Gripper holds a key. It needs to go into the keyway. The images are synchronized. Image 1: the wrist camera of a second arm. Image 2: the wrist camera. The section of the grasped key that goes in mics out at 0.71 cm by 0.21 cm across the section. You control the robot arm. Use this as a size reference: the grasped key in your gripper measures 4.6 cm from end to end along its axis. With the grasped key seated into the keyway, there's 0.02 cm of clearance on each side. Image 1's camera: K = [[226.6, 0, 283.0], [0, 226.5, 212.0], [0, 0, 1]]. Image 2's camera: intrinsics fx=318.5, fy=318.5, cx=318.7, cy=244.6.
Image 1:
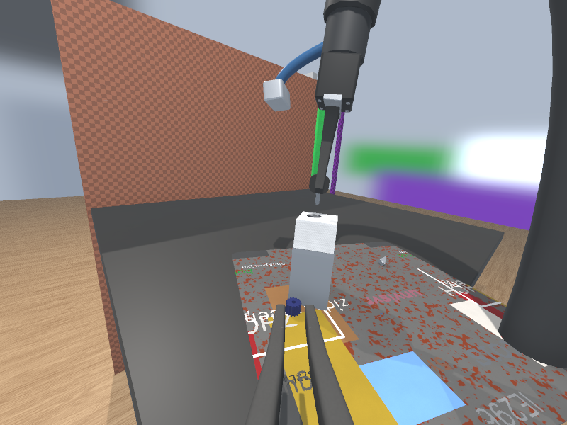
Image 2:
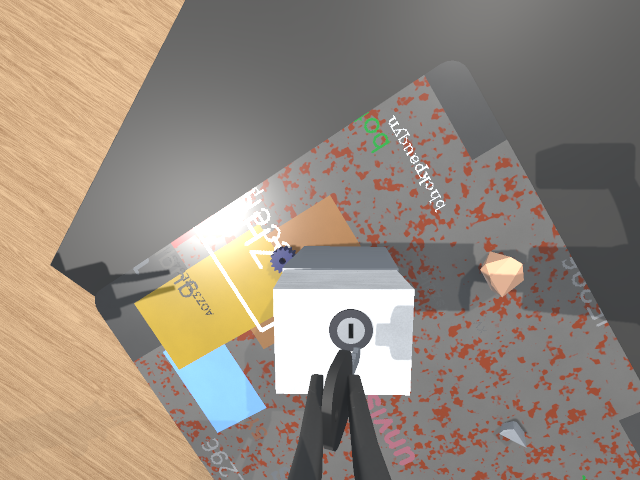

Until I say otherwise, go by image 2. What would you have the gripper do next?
Swing the key's tail end 17.1 degrees right, pivoting on its tip. Shift the key 1.7 mm left and 1.9 mm toward the camera. Then guide it straight in.
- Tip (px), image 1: (316,204)
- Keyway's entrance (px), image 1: (314,215)
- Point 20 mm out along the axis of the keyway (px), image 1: (315,202)
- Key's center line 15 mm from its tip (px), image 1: (317,195)
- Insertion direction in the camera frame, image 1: [-0.08, 0.98, 0.18]
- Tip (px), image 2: (358,349)
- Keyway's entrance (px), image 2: (350,330)
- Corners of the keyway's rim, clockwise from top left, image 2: (348,323), (353,323), (353,338), (348,338)
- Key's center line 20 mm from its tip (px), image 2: (347,376)
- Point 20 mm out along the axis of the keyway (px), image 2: (354,351)
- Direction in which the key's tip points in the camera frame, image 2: [0.32, -0.18, 0.93]
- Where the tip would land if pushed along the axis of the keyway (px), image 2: (355,333)
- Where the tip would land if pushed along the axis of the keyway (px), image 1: (315,215)
